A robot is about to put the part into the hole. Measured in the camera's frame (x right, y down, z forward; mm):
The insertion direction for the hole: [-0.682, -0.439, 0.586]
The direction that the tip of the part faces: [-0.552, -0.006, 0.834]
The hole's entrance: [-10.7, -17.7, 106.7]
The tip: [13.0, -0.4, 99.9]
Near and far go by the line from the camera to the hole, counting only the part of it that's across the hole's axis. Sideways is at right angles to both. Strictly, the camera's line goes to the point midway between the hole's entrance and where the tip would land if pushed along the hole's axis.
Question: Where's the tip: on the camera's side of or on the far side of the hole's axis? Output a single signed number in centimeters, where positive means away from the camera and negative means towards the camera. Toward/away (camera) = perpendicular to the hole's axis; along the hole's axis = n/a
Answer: 1.14
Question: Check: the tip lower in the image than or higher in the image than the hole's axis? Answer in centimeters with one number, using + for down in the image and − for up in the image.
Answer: 0.29
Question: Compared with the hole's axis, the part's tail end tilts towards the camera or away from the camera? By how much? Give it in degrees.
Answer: towards, 23°
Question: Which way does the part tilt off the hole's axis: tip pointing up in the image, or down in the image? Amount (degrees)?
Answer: down, 19°
